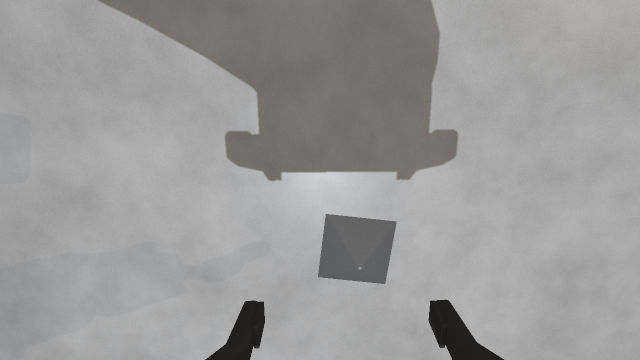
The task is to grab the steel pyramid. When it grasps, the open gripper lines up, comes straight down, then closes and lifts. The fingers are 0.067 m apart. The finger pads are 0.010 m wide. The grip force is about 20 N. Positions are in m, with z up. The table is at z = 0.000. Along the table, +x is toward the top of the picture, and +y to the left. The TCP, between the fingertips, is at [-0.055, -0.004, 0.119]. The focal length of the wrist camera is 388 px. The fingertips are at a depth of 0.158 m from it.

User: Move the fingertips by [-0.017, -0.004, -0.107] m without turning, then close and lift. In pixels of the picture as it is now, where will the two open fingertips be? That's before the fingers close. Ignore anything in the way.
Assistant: [293, 237] and [391, 237]

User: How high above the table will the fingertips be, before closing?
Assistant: 0.012 m

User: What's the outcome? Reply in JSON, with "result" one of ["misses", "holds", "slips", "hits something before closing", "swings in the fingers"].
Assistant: {"result": "slips"}
